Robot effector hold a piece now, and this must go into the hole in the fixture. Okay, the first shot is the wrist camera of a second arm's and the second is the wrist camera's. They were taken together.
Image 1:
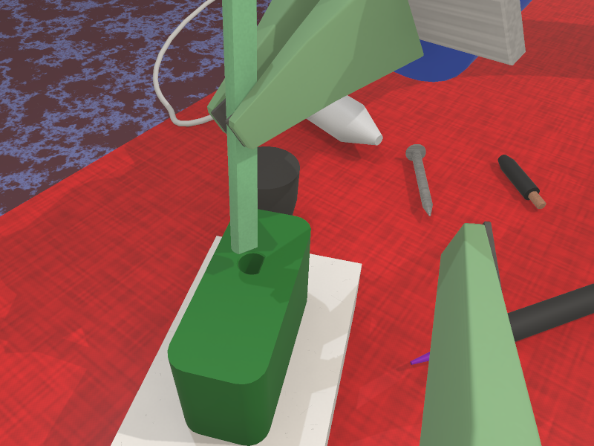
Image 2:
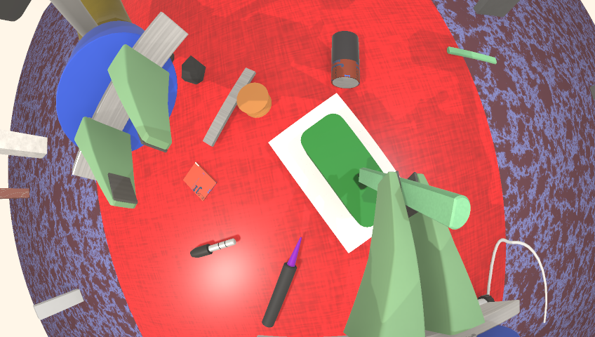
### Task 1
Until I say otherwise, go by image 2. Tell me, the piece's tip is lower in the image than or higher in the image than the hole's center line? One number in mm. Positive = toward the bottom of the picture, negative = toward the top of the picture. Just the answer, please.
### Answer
-3.2
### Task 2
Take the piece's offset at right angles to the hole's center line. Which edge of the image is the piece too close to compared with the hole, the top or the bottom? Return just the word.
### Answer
top
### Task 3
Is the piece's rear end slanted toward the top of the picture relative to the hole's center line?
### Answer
No
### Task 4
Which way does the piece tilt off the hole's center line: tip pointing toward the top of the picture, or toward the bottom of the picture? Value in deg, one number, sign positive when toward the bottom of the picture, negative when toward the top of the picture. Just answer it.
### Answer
-8
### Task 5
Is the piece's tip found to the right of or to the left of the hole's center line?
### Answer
Left
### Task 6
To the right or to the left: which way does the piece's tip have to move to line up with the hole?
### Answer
Right
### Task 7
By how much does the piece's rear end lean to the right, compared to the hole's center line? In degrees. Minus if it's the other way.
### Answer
8
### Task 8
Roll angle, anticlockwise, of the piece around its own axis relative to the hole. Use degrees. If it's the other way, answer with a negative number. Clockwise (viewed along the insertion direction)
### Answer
-40
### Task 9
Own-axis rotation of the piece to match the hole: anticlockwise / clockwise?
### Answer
Anticlockwise
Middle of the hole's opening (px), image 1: x=252, y=262
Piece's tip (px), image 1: x=244, y=248
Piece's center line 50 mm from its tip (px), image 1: x=241, y=95
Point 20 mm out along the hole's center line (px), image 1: x=249, y=219
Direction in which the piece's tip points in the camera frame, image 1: [-0.04, 0.85, 0.53]
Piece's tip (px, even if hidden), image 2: x=363, y=175
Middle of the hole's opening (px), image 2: x=361, y=181
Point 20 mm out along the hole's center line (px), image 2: x=368, y=181
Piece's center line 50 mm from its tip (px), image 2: x=409, y=192
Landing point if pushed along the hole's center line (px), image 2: x=360, y=175
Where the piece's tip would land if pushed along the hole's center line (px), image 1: x=245, y=268
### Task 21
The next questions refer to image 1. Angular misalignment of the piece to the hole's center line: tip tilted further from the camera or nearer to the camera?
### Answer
Nearer
